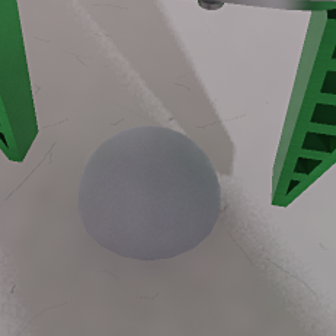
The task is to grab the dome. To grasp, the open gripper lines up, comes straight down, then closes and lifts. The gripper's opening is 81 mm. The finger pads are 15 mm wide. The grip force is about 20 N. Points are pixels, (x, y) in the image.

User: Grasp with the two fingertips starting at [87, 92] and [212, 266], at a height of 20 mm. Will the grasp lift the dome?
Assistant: No.
